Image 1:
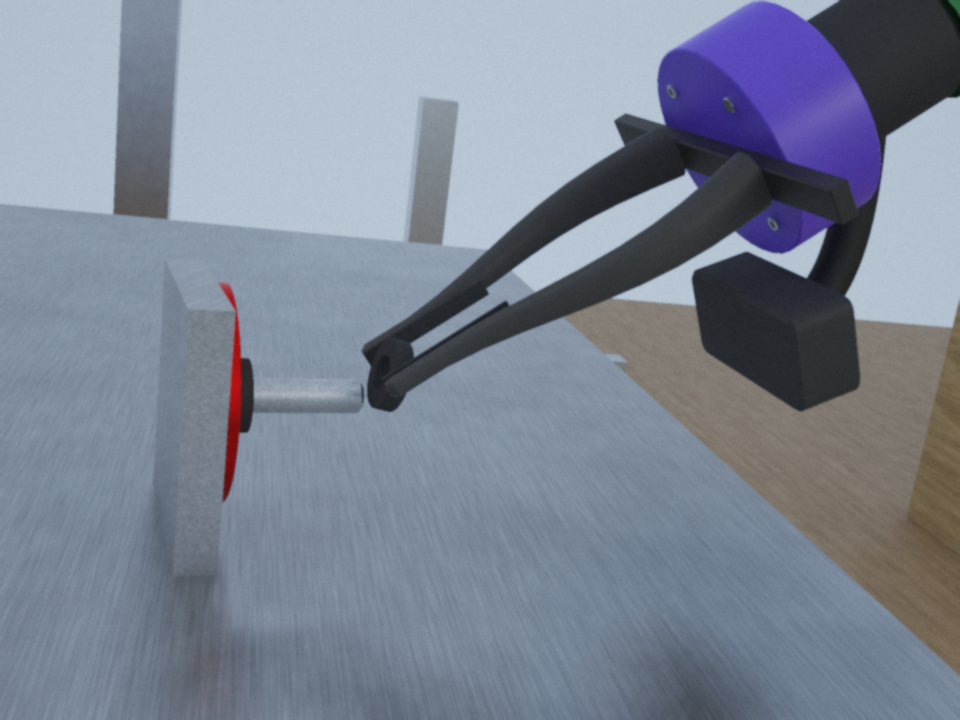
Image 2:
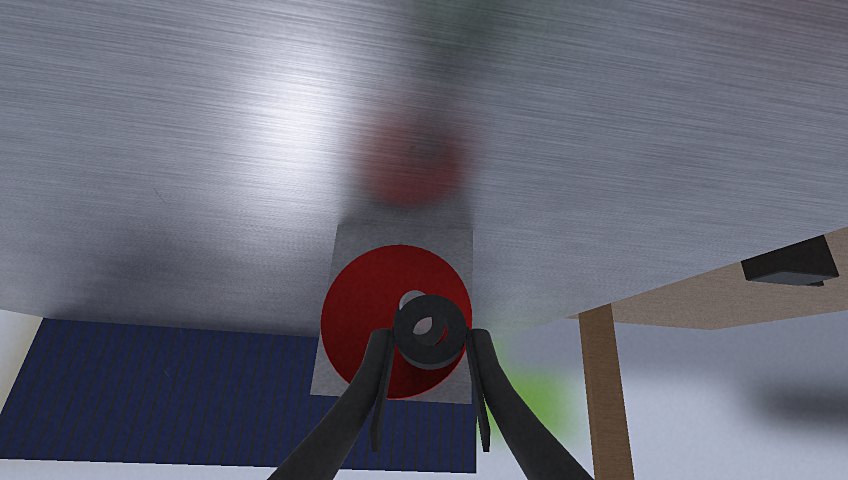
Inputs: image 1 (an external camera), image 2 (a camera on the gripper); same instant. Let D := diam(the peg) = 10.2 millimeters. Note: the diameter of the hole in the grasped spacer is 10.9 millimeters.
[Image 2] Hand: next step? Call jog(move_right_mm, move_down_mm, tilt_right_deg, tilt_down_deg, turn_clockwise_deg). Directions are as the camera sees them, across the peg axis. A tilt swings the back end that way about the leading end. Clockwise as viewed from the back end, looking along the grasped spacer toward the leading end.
jog(-5.4, -9.8, 0, 14, 0)
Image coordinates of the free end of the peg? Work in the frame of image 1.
[360, 396]
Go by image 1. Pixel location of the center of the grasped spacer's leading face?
[381, 372]
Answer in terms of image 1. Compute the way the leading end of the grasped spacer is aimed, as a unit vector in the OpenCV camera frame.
[-0.87, -0.25, -0.43]
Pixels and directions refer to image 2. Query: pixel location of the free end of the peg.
[414, 304]
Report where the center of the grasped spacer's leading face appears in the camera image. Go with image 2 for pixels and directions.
[430, 333]
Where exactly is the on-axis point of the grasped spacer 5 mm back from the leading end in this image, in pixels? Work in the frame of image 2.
[430, 327]
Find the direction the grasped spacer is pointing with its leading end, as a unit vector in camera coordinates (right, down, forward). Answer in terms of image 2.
[0.02, 0.60, 0.80]
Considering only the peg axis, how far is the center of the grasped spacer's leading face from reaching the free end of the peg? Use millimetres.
4.0 mm
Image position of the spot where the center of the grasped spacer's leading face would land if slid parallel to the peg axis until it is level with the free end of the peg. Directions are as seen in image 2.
[430, 335]
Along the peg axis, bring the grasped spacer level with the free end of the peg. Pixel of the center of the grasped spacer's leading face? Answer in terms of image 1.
[368, 372]
